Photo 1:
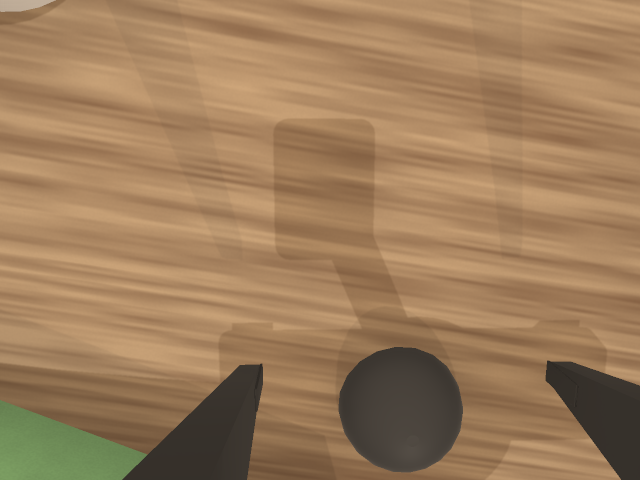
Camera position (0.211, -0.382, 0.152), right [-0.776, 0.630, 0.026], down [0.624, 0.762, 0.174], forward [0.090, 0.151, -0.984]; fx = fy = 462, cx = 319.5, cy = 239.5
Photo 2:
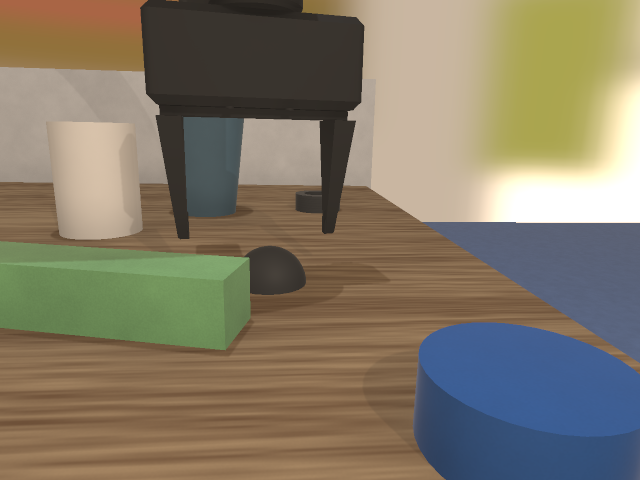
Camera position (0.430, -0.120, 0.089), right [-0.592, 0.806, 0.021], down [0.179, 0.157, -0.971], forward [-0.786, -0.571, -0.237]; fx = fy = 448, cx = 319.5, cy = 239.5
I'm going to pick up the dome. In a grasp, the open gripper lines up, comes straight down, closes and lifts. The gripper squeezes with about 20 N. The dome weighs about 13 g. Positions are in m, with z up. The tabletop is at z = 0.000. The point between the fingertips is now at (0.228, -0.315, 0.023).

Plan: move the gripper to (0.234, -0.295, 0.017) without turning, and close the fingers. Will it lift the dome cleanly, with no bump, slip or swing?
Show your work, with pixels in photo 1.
Open fingertips: (291, 420) and (555, 416)
Their height above the table: 0.017 m
Way in: clear.
The fingers overlap it by 0.005 m from their tips.
They meet a corner or a slope.
That's too steep for friction to hold.
Answer: No
